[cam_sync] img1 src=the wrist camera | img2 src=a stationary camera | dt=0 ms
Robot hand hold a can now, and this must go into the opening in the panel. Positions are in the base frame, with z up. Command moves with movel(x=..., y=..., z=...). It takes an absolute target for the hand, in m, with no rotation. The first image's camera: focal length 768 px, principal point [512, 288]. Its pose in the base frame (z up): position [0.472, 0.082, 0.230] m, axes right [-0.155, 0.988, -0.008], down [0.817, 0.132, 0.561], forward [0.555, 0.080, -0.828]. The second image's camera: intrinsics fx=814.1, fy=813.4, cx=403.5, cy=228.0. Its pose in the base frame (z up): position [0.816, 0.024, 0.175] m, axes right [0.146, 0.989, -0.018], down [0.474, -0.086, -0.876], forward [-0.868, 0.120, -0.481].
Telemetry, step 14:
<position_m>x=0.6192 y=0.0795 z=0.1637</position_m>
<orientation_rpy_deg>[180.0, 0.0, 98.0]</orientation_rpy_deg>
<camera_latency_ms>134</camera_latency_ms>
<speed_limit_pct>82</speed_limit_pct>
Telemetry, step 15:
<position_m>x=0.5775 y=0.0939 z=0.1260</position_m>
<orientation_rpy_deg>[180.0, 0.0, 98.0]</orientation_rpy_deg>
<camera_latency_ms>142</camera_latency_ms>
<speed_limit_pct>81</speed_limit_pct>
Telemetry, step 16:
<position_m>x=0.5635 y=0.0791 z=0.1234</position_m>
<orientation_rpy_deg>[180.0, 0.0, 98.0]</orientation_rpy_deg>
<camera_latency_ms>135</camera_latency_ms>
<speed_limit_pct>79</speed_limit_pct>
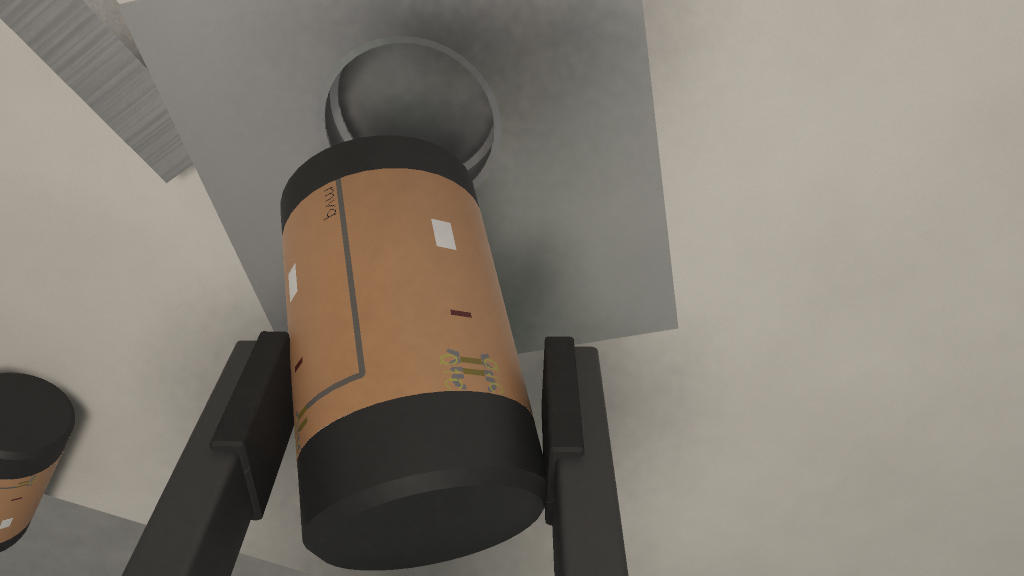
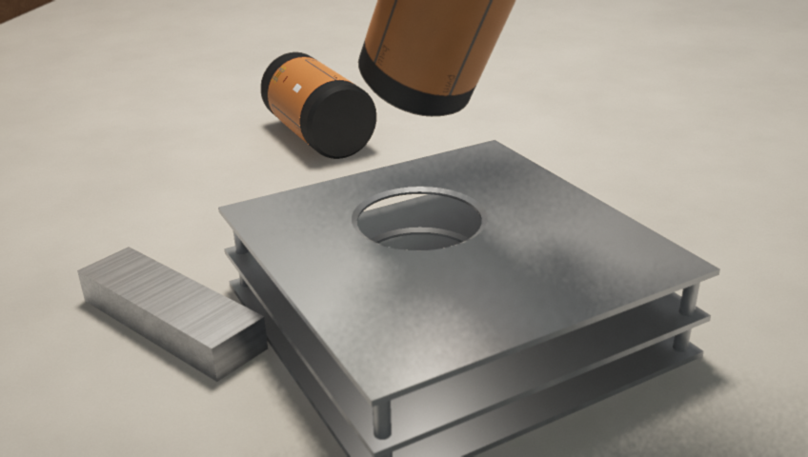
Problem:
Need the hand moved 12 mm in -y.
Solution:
movel(x=0.5635, y=0.0671, z=0.1234)
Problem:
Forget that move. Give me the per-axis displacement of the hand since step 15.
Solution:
x=-0.0140 y=-0.0148 z=-0.0026
